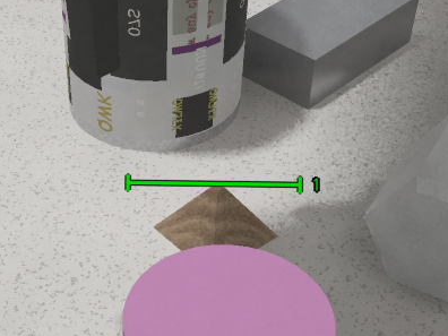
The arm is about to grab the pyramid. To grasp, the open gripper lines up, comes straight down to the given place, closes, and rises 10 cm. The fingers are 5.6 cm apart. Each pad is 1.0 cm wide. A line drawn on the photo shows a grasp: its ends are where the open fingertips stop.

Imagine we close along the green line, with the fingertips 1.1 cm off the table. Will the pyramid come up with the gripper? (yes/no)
no
